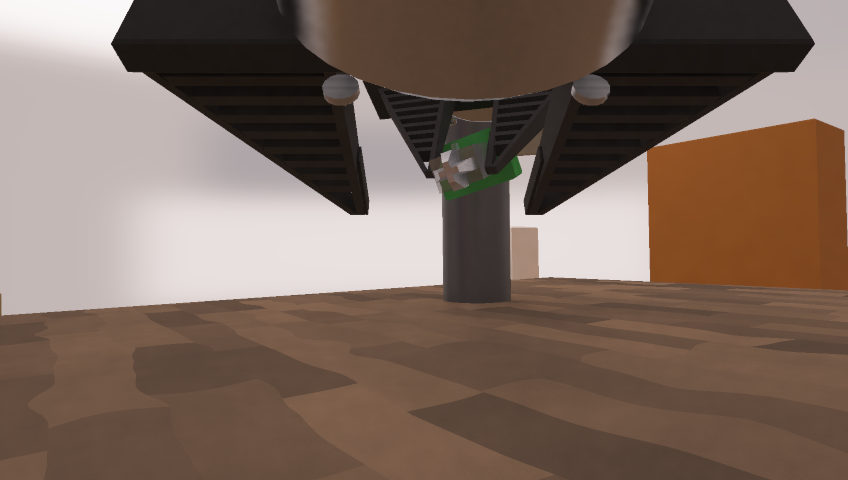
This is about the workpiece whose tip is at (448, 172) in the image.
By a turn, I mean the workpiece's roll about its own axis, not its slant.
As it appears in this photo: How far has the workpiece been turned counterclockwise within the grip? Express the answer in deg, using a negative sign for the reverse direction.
15

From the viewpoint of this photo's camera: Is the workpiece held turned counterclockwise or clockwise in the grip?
Counterclockwise

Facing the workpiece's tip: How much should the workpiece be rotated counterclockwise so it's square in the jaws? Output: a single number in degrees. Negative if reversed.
-15
